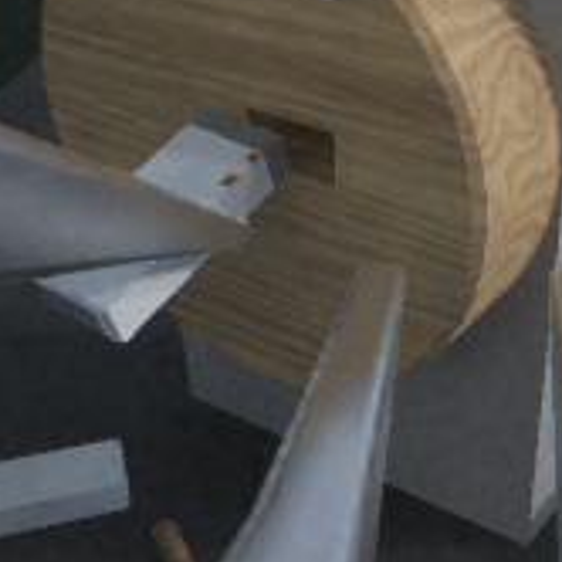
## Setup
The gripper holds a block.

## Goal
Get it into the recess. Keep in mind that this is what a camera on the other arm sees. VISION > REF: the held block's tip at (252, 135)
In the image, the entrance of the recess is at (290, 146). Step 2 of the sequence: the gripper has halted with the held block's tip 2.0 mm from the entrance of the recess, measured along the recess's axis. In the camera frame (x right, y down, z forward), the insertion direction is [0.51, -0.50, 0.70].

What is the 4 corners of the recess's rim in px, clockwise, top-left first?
(246, 106), (333, 133), (335, 186), (250, 158)

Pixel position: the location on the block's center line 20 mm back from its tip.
(174, 211)

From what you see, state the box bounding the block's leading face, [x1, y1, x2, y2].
[214, 108, 289, 163]

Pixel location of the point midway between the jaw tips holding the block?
(183, 211)

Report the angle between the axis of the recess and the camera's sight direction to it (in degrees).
46

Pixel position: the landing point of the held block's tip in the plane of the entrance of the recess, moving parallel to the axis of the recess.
(259, 131)

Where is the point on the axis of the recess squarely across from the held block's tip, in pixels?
(283, 150)

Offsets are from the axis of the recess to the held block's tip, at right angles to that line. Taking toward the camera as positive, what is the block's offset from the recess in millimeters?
-4.8 mm

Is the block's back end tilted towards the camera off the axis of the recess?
No

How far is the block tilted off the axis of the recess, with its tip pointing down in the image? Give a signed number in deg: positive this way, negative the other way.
-13

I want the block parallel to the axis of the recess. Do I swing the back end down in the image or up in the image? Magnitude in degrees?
13° up
